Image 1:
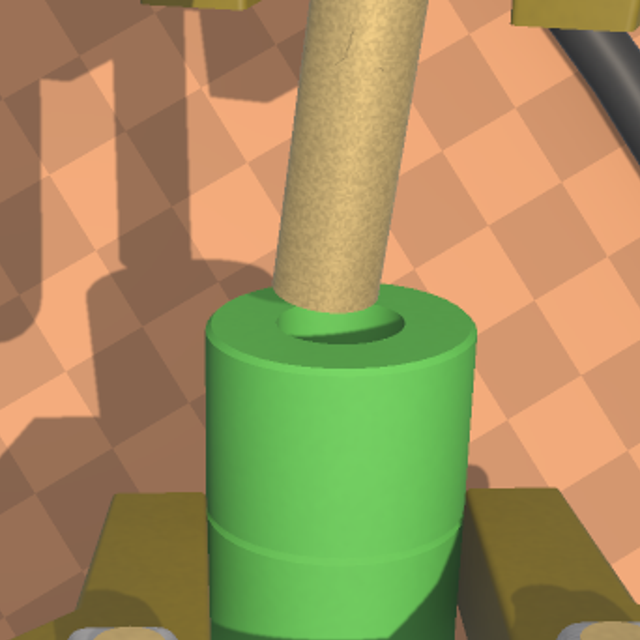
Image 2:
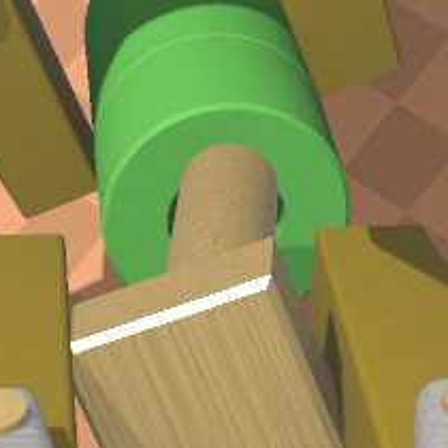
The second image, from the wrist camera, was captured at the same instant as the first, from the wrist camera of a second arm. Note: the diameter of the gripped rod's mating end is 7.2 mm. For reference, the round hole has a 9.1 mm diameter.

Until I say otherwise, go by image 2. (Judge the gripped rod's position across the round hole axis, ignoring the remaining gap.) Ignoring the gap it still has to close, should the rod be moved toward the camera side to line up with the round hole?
No
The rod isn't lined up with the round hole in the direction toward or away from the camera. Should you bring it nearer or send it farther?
Farther
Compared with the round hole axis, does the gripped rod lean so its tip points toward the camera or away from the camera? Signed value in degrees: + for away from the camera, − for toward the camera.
5
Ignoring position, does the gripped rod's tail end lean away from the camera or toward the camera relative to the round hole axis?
Toward
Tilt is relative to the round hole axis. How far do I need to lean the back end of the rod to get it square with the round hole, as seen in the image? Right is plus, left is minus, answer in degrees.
7°
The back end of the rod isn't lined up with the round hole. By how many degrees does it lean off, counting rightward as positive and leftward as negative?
-7°
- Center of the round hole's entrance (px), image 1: [340, 322]
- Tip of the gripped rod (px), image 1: [325, 289]
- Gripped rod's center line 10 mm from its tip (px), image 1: [346, 145]
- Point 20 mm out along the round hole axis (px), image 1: [350, 26]
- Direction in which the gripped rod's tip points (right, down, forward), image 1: [-0.07, 0.80, 0.60]
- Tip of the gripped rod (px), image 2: [229, 189]
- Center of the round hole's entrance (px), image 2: [226, 219]
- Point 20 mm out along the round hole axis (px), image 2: [252, 350]
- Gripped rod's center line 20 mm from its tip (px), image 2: [215, 304]
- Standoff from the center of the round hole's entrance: 3.8 mm
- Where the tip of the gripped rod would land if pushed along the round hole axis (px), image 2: [224, 167]
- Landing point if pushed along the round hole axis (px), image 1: [323, 342]
